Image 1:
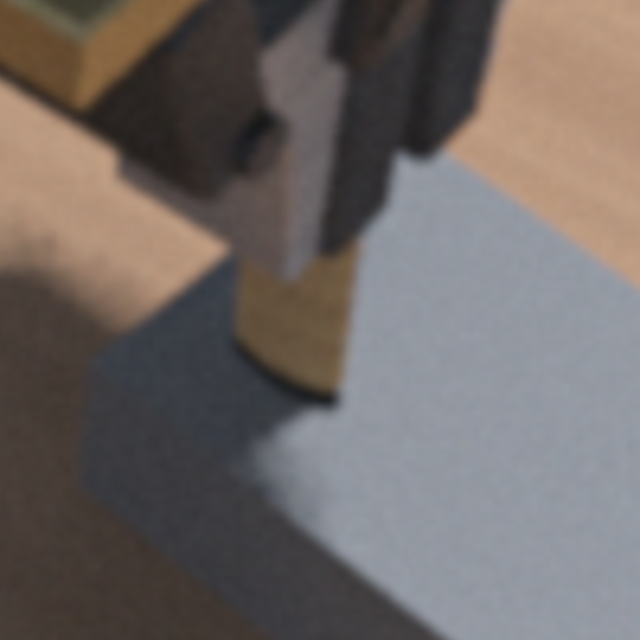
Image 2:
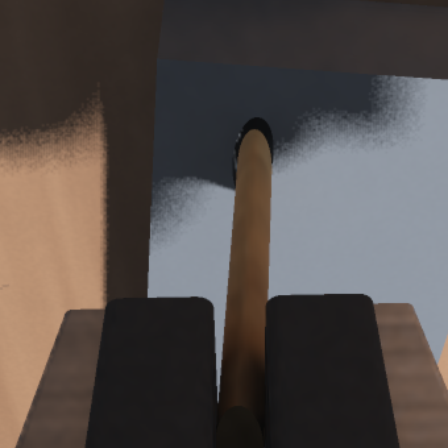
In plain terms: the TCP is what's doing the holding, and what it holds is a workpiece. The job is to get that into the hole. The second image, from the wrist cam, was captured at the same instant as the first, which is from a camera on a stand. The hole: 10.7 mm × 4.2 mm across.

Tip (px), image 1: [289, 353]
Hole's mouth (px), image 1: [286, 369]
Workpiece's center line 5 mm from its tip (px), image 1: [293, 314]
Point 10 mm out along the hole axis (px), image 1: [300, 287]
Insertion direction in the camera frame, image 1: [-0.08, 0.64, 0.76]
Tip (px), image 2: [254, 169]
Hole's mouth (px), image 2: [252, 159]
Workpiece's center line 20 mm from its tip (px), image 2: [246, 312]
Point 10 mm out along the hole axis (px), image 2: [255, 222]
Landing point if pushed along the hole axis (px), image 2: [254, 159]
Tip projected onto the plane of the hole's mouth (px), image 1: [287, 368]
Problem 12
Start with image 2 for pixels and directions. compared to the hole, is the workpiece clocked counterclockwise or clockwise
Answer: counterclockwise
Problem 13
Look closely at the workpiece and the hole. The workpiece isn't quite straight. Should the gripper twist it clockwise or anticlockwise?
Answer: clockwise
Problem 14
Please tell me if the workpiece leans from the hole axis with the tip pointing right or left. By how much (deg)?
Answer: 3° right
